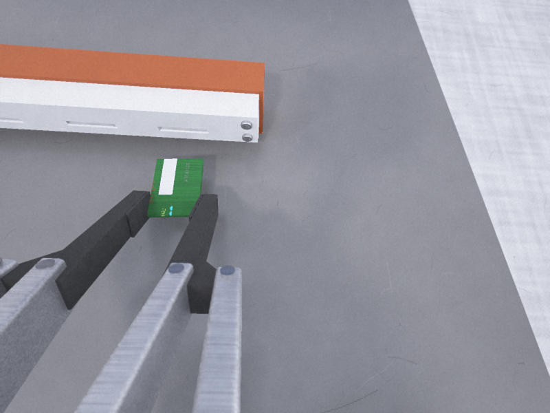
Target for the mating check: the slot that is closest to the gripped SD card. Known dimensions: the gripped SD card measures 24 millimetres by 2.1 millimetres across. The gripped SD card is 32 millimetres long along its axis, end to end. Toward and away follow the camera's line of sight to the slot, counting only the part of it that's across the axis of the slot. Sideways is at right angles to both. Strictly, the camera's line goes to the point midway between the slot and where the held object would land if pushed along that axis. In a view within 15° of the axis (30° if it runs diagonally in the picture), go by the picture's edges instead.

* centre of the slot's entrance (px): (183, 130)
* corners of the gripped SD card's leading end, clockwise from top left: (156, 158), (203, 158), (204, 160), (158, 161)
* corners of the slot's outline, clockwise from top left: (158, 127), (206, 130), (207, 132), (160, 130)
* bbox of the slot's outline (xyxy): [158, 127, 207, 132]
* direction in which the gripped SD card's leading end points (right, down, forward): [-0.02, -0.92, 0.38]
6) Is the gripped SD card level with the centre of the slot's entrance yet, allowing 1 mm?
no
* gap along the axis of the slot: 13.9 mm
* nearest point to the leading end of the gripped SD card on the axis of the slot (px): (179, 153)
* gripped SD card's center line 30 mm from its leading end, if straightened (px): (171, 213)
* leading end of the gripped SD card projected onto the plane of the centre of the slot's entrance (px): (184, 137)
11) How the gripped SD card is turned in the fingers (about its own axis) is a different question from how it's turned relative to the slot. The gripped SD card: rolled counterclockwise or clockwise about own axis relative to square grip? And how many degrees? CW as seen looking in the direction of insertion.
counterclockwise, 3 degrees
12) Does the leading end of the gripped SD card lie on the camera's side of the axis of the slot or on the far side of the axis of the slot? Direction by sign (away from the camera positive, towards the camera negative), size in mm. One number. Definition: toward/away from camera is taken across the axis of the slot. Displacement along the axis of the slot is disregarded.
+6.3
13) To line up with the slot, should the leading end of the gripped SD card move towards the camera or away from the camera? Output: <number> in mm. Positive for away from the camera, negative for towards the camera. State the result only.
-6.3
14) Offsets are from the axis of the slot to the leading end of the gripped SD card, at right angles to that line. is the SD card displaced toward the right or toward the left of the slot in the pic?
toward the right
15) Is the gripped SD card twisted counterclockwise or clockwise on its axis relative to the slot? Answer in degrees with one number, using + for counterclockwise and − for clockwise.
+3
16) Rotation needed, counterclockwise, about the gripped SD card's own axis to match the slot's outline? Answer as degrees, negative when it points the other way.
-3
